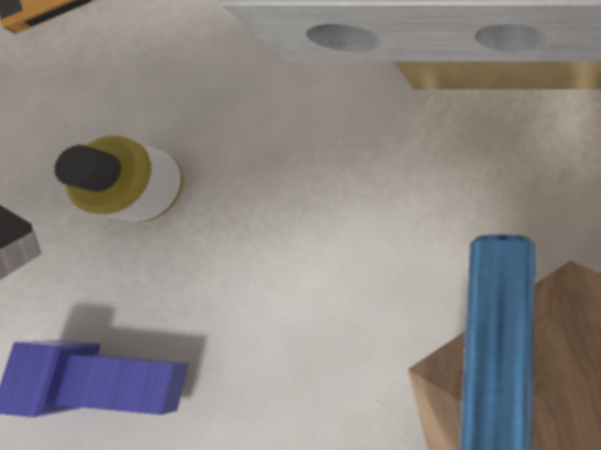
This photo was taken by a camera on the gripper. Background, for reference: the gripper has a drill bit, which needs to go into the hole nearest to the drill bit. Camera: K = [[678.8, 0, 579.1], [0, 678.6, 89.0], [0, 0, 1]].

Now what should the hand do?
It's lined up and straight, so push it straight in.
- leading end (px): (503, 237)
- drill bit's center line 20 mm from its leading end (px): (498, 360)
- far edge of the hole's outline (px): (510, 51)
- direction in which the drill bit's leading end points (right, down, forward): [0.00, -0.95, 0.31]
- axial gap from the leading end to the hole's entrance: 38 mm
